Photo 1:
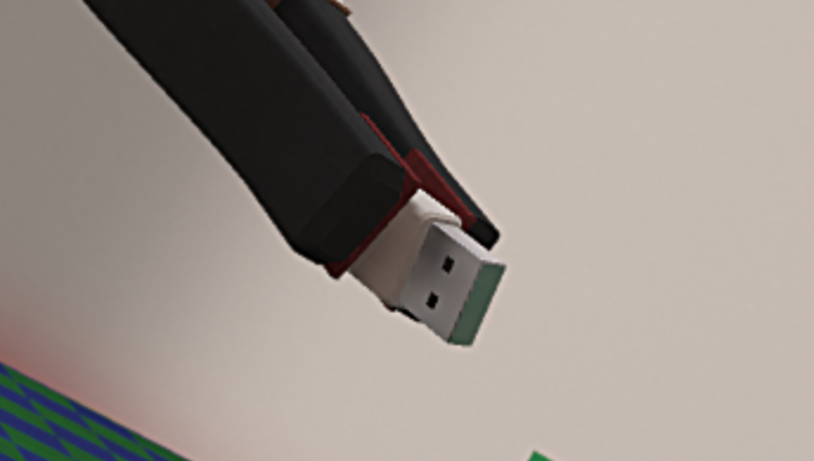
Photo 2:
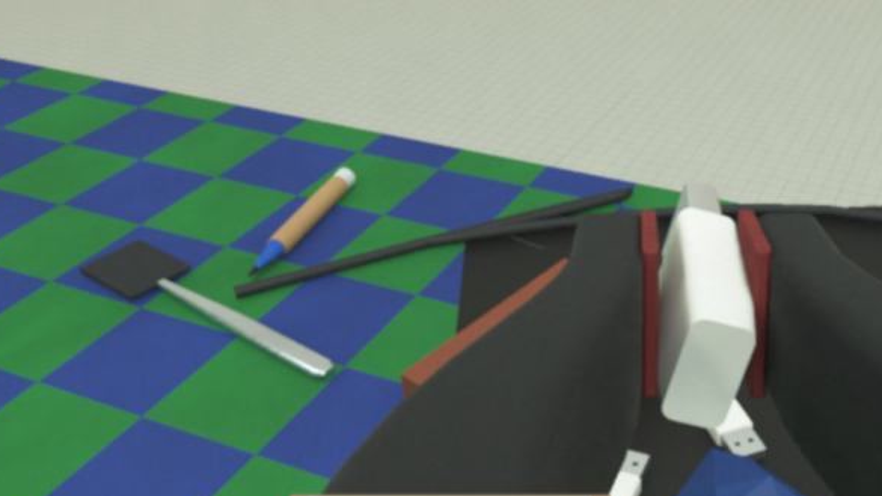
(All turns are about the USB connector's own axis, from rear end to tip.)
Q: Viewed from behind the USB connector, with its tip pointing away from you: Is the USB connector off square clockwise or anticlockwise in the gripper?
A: Clockwise
